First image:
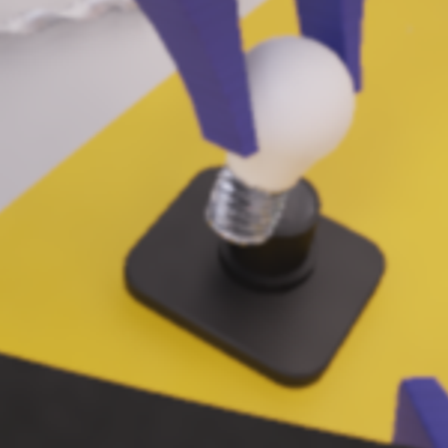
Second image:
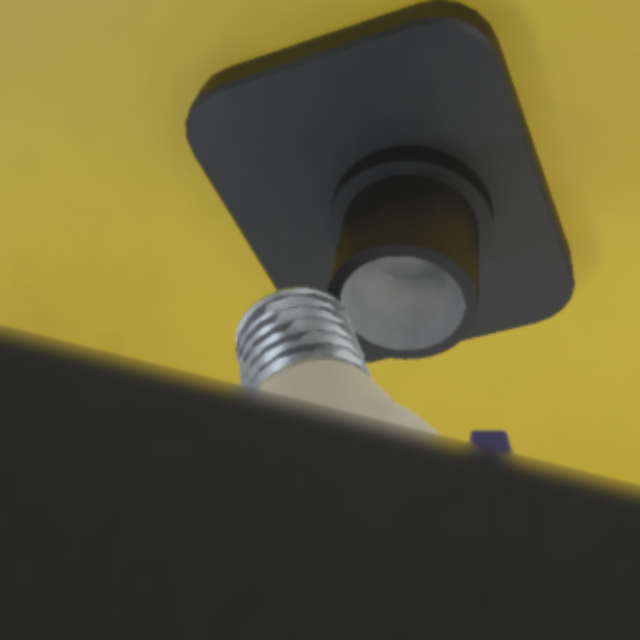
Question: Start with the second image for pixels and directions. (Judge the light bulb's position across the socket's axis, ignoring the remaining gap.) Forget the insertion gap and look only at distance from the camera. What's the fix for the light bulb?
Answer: Move it toward the camera.
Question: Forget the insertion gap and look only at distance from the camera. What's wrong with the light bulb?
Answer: Too far from the camera.
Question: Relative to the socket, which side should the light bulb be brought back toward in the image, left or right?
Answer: Right
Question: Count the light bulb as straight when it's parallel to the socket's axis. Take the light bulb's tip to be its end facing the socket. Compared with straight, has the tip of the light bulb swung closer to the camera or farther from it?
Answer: farther
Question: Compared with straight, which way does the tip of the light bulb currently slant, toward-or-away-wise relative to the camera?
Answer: Away from the camera
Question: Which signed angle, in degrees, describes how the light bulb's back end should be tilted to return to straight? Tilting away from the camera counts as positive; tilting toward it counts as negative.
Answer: +7°
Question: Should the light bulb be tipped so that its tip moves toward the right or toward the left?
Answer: Its tip should move toward the right.
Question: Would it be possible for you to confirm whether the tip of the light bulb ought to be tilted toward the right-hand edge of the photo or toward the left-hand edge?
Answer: It ought to be tilted toward the right-hand edge.
